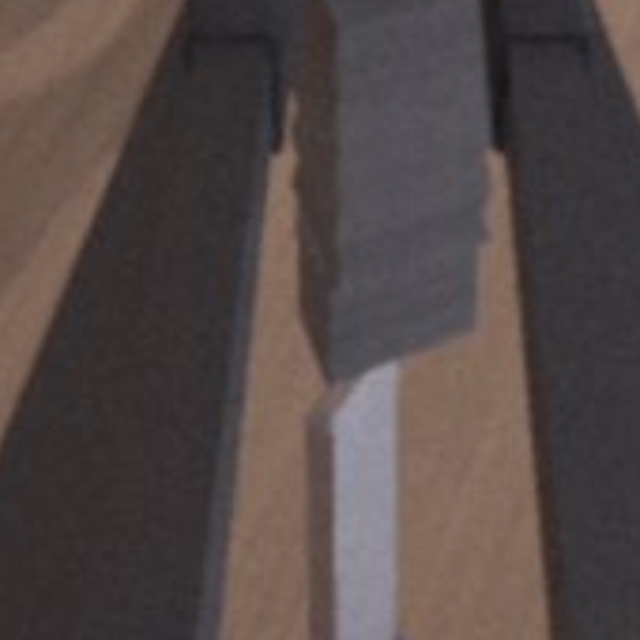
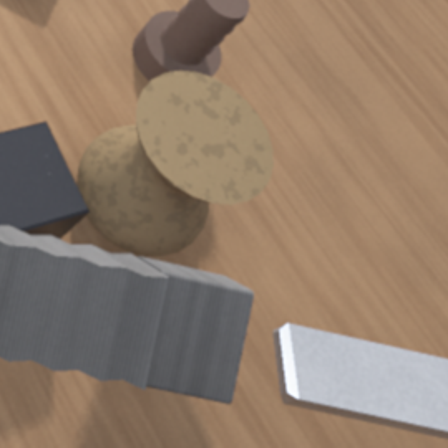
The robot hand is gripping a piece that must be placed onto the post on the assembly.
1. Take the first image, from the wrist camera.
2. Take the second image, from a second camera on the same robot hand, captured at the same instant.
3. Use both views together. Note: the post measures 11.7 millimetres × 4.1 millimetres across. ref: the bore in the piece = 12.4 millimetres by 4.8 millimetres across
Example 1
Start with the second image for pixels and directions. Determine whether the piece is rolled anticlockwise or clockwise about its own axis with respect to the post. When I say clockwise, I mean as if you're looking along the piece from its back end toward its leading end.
clockwise
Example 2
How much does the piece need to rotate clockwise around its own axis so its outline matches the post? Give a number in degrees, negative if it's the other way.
-33
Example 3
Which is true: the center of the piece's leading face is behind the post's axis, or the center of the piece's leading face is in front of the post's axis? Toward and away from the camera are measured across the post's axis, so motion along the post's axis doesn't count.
in front
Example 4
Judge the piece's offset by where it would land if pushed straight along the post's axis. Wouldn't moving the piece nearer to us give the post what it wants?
No
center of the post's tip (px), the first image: (351, 378)
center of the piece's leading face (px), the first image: (387, 320)
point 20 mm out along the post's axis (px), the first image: (350, 241)
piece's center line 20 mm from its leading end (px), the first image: (388, 175)
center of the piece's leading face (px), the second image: (228, 338)
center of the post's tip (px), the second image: (280, 361)
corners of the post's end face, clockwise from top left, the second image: (272, 333), (279, 329), (287, 391), (280, 394)
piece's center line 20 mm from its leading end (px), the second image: (108, 311)
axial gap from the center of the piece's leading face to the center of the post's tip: 11.7 mm
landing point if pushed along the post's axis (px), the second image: (296, 353)
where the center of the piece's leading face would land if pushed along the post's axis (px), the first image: (386, 399)
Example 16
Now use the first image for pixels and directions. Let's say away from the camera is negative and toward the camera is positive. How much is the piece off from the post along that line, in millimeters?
+2.5 mm
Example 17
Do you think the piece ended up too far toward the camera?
Yes
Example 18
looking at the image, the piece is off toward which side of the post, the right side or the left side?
the right side
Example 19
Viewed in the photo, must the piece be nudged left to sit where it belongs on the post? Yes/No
Yes
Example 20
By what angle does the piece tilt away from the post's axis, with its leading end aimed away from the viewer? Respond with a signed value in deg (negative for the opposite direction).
0
